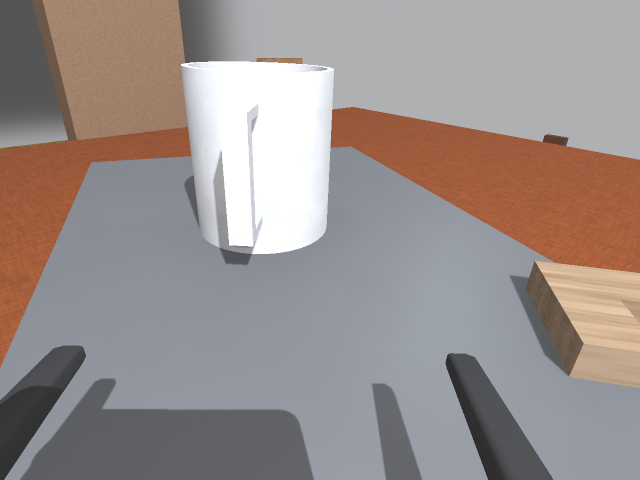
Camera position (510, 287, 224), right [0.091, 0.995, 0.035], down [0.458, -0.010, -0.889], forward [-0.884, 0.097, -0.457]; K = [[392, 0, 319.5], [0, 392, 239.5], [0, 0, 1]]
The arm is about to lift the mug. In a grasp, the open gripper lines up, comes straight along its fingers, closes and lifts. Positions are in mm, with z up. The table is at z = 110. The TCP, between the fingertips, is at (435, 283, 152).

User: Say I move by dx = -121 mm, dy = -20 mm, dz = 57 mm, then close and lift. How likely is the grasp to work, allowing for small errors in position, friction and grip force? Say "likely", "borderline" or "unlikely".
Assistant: unlikely

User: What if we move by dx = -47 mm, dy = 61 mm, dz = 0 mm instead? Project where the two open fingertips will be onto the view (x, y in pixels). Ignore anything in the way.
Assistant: (312, 255) and (554, 262)

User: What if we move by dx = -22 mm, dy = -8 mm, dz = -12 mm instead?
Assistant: (97, 330) and (387, 336)

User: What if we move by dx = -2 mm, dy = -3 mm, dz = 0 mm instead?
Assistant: (76, 346) and (433, 353)
